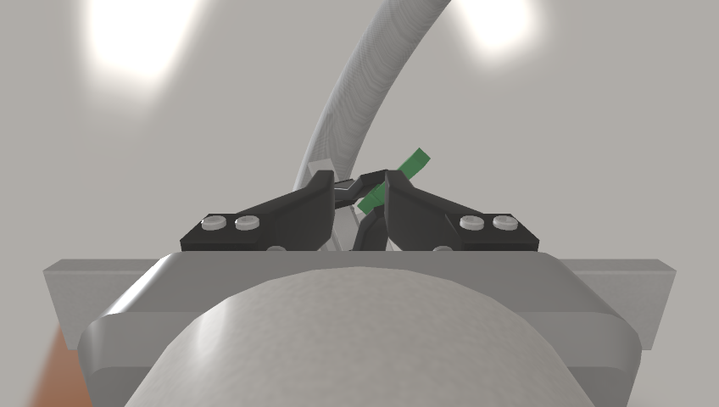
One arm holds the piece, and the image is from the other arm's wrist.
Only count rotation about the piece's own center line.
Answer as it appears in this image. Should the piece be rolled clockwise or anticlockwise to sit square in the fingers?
Clockwise
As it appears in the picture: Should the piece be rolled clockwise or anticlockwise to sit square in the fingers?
Clockwise
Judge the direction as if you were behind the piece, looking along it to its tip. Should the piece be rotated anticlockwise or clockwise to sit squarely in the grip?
Anticlockwise
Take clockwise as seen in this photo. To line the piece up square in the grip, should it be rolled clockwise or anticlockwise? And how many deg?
Clockwise, 29°
